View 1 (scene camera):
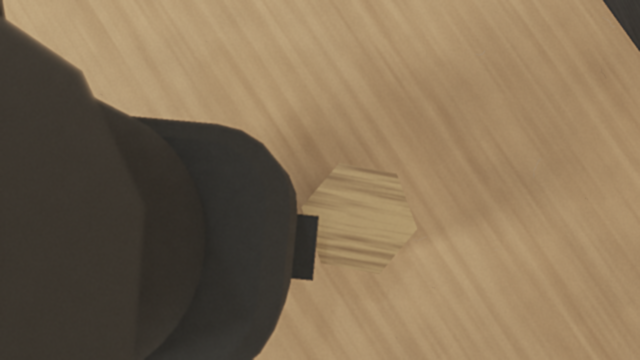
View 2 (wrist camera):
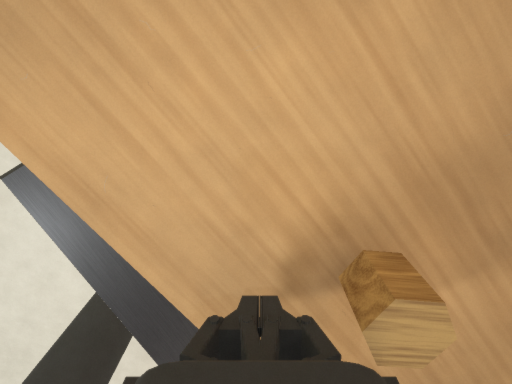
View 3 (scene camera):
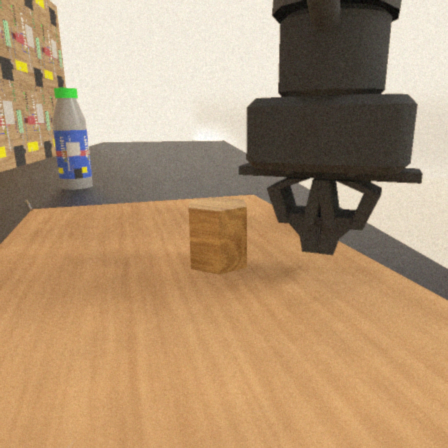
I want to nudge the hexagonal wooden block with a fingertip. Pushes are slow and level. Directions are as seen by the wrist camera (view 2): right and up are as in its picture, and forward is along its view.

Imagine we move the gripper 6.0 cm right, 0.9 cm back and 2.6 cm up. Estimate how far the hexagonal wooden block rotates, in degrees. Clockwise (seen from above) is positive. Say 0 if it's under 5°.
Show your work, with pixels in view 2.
The push goes from (259, 313) to (377, 270).
In view 2, it goes mostly right.
The center of mass is at (390, 304). Projected to the push's height, it's at (386, 297).
The push's line passes above the center of mass.
Pushing right, above the center of mass, turns it clockwise.
Answer: 38
